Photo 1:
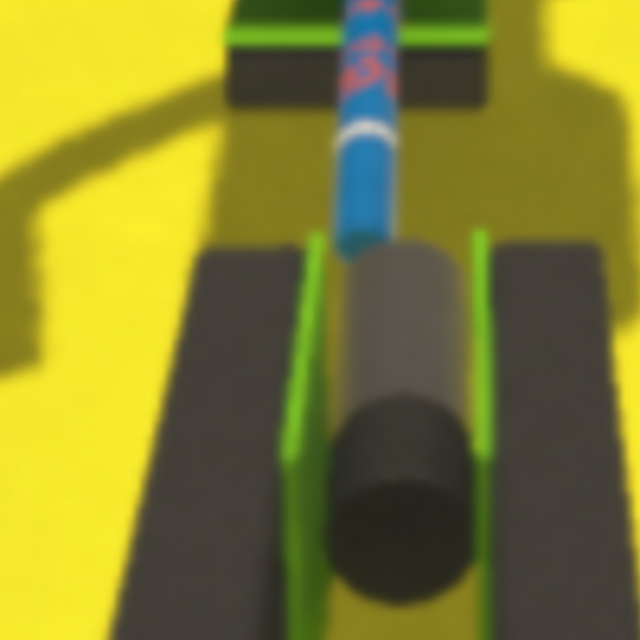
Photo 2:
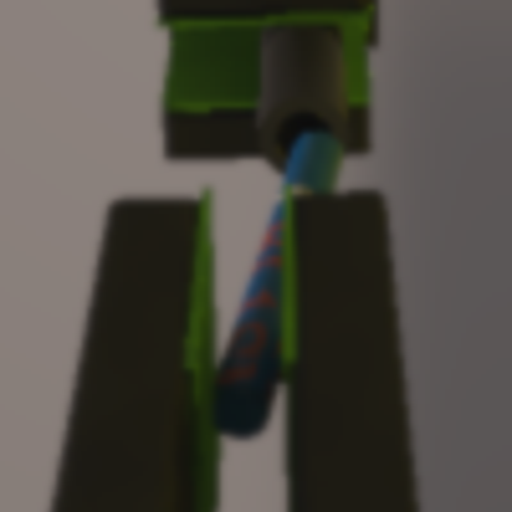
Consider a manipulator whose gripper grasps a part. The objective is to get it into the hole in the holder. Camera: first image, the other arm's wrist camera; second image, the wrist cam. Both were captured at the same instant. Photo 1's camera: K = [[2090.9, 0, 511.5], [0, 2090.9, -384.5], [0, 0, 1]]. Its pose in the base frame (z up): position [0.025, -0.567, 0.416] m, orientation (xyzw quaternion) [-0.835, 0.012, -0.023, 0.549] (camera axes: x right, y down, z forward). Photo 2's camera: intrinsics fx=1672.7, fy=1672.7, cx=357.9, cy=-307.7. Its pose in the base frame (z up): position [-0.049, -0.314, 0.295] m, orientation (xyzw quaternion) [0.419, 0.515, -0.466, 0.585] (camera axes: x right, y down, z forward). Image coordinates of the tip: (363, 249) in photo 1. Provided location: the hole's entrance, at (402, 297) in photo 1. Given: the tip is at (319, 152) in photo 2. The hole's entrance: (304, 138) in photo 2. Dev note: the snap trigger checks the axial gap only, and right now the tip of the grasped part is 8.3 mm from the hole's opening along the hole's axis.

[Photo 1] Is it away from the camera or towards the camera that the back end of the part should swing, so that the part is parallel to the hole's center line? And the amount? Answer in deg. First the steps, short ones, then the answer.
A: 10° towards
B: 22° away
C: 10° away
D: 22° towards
Tip at (363, 249)
20 mm back along its center line: (369, 75)
If it were straight, that would be at (368, 112)
The difference has a component of 39.3 px towards the camera
At about 11.49 px/mm, that's 39.3 / 11.49 = 3.4 mm
Its back end leans asin(3.4 / 20) = 10° that way, so its tip points away from the camera
So: C
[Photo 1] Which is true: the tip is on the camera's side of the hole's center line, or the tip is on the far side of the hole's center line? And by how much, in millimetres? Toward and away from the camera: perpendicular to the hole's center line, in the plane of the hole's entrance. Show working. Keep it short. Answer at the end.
Photo 1: tip at (363, 249), hole at (402, 297)
Photo 2: tip at (319, 152), hole at (304, 138)
Let g be the gap along the axis, d the offset away from photo 1's camera, and s the offset to the right in photo 1
s ≈ -2.8 mm
In photo 1 it looks 3.2 mm out along the axis: 0.54 g - 0.84 d - 0.01 s = 3.2
In photo 2 it looks 1.4 mm across the axis (right is positive): 1.0 d + 0.04 s = 1.4
Solving: g = 8.2 mm, d = 1.5 mm
So: 1.5 mm to the far side
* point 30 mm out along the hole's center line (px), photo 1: (403, 86)
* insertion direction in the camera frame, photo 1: [0.05, 0.25, -0.97]
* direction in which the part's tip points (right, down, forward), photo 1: [0.04, 0.41, -0.91]
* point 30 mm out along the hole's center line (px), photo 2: (307, 322)
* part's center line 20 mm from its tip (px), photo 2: (280, 278)
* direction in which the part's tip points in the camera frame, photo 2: [0.13, -0.22, 0.97]
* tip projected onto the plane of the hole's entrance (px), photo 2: (318, 110)
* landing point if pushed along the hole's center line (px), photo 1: (360, 317)
